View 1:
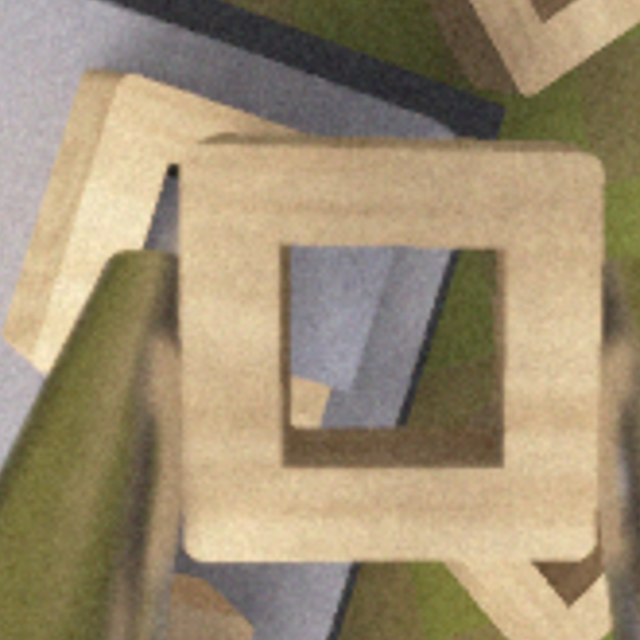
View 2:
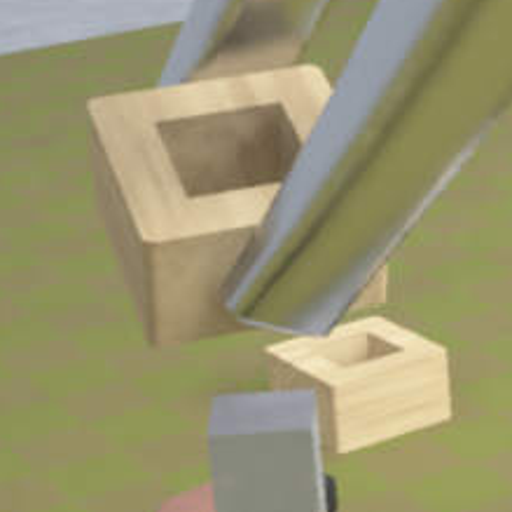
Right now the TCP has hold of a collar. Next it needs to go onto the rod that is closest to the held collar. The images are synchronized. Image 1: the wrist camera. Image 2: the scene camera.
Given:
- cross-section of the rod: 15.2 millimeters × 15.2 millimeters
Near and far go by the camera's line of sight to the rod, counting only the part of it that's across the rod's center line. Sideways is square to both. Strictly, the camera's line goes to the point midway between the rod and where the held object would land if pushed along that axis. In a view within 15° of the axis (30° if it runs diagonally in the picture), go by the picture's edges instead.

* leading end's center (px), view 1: (393, 327)
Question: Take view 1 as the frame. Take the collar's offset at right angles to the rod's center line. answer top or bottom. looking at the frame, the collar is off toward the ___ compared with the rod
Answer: top
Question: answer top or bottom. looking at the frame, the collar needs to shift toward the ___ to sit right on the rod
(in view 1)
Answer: bottom
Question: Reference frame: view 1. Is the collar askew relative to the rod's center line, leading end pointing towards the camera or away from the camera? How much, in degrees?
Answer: away, 19°
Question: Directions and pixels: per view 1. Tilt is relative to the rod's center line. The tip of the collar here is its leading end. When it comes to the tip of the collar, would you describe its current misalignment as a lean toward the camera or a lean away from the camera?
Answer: Away
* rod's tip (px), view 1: (304, 301)
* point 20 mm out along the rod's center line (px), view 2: (249, 283)
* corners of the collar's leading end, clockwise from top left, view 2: (93, 204), (316, 166), (389, 305), (150, 351)
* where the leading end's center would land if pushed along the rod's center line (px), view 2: (254, 412)
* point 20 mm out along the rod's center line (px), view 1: (372, 331)
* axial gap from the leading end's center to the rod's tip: 24.6 mm
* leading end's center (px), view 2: (238, 253)
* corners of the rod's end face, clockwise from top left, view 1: (257, 206), (394, 250), (349, 391), (211, 353)
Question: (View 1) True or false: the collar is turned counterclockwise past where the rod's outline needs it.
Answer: True
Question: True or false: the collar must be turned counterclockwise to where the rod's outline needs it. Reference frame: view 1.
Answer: False
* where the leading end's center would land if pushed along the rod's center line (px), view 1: (308, 290)
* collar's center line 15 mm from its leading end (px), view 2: (236, 168)
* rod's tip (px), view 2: (262, 412)
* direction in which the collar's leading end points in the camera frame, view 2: [-0.07, 0.75, 0.66]
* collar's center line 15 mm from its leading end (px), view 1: (393, 352)
